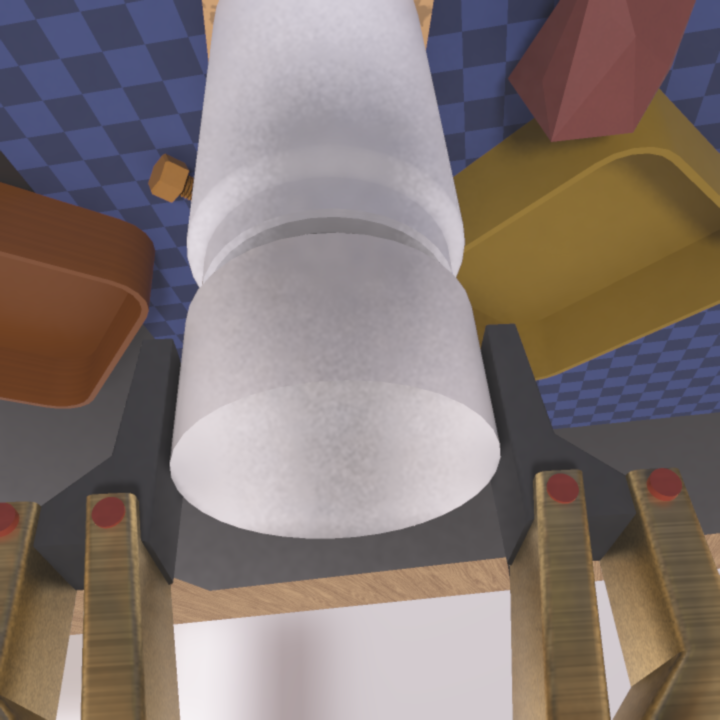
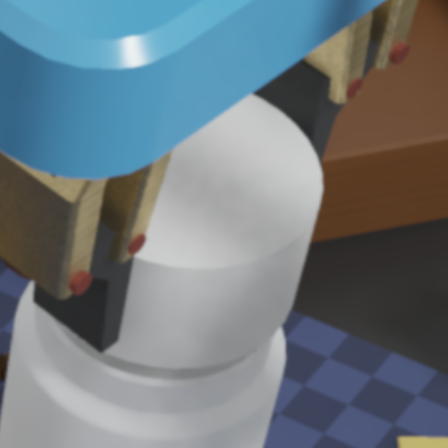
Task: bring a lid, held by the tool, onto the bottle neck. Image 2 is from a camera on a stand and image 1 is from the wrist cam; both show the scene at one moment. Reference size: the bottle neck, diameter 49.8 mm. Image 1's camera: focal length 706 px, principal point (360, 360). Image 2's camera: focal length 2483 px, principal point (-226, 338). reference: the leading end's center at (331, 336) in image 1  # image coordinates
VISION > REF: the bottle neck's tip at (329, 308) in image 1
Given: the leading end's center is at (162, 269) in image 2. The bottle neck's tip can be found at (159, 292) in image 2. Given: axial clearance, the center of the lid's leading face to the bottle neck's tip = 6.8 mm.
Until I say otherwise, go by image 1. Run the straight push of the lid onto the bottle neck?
Yes. It's lined up and straight, so guide it straight on.
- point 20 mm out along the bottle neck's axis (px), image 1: (333, 392)
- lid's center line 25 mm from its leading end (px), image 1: (336, 451)
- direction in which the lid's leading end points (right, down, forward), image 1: [-0.06, -0.80, 0.60]
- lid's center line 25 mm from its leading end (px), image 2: (180, 183)
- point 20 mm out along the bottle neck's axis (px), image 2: (173, 225)
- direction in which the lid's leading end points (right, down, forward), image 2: [-0.03, 0.66, 0.75]
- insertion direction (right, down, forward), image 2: [-0.02, 0.66, 0.75]
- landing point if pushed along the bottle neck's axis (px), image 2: (158, 292)
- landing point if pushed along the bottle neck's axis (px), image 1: (329, 309)
